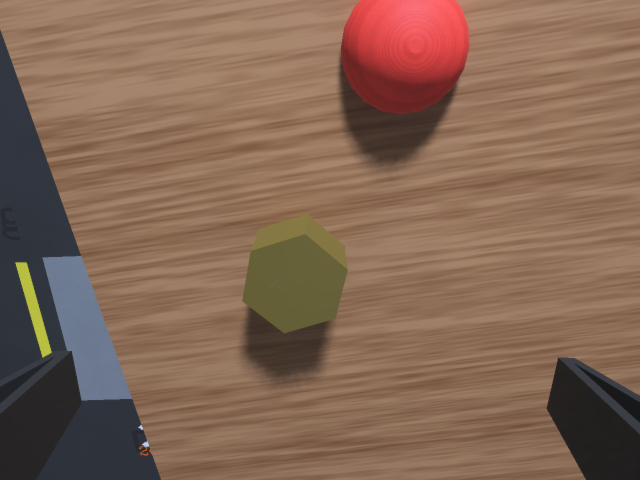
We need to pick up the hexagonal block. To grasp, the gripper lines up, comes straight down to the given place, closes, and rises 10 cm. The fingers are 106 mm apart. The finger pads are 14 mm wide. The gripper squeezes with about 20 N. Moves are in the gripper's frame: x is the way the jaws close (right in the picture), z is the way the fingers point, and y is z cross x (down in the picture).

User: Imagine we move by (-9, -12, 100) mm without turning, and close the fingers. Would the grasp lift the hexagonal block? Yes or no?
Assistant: No

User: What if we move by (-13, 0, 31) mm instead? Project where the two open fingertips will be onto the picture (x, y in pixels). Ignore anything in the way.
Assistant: (84, 308) and (455, 313)

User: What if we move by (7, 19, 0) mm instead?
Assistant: (119, 446) and (565, 451)
